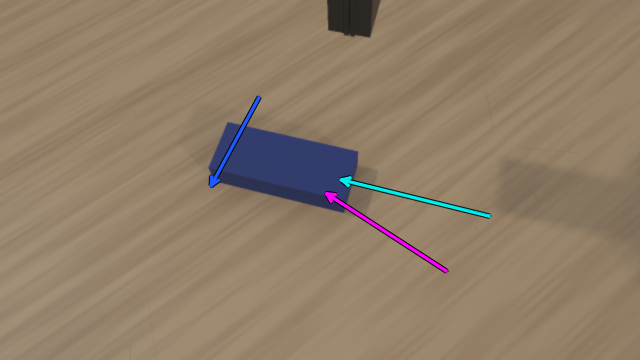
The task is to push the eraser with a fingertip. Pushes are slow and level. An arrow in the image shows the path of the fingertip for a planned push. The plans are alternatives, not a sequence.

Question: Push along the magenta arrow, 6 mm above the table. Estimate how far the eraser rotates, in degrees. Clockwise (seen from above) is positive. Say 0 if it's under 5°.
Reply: 0

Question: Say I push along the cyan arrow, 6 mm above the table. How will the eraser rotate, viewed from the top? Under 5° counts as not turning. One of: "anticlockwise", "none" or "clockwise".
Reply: none
